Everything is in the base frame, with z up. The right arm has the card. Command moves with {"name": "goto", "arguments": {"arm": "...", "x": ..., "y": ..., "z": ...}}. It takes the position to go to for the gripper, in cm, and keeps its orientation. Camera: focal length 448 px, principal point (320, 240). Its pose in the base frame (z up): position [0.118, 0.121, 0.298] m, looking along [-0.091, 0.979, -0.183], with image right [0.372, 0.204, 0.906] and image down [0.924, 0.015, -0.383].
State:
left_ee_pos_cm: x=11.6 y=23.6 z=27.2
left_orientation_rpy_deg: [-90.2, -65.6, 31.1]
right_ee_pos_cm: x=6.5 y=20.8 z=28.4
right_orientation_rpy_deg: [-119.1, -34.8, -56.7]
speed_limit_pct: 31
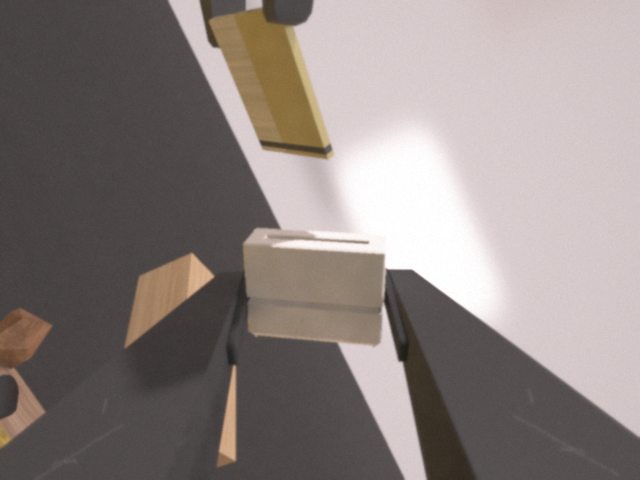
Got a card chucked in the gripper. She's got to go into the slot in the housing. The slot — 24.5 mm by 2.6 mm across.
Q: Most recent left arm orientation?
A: [-90.2, -65.6, 31.1]
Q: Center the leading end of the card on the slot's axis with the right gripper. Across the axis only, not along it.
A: {"name": "goto", "arguments": {"arm": "right", "x": 7.1, "y": 20.0, "z": 28.9}}
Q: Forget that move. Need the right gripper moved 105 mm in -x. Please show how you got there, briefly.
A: Now at x=6.5 y=20.8 z=28.4
Move by x=-10.5 y=0.0 z=0.0
x: 6.5 - 10.5 = -4.0
y: 20.8 + 0.0 = 20.8
z: 28.4 + 0.0 = 28.4
So: {"name": "goto", "arguments": {"arm": "right", "x": -4.0, "y": 20.8, "z": 28.4}}
